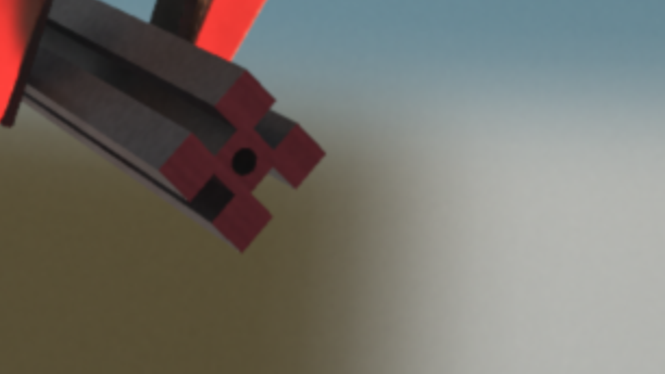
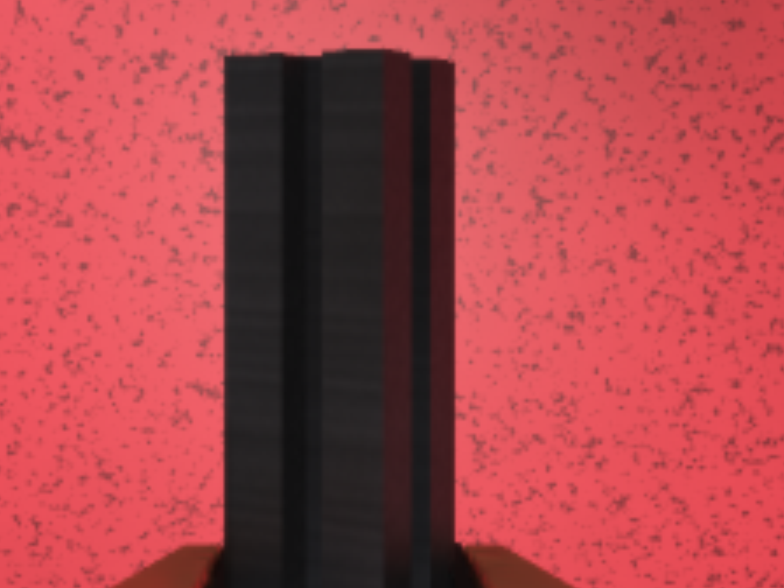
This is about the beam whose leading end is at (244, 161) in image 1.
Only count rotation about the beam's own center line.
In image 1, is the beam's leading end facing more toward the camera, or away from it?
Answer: toward
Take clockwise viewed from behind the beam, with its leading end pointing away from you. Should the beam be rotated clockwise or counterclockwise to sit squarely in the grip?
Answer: clockwise
